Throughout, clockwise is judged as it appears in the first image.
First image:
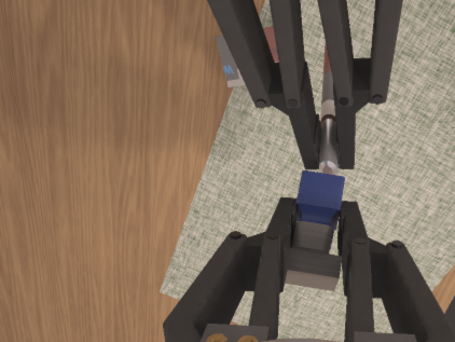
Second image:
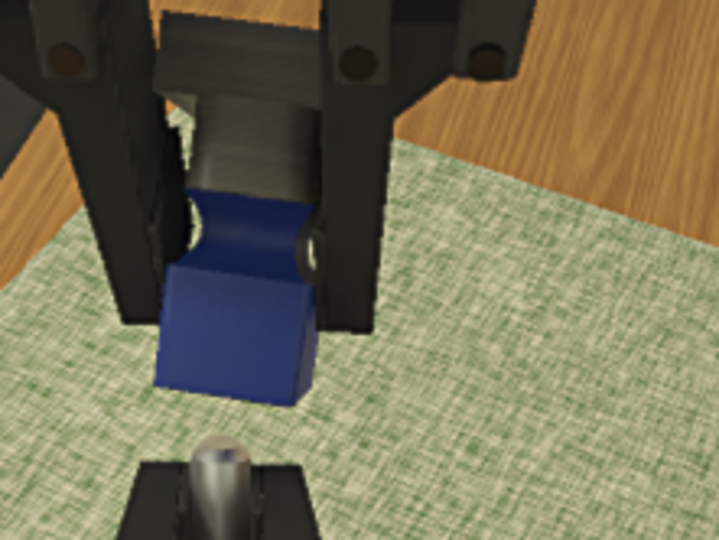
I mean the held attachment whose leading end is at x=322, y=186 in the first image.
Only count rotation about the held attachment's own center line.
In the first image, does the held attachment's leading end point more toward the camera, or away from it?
Away
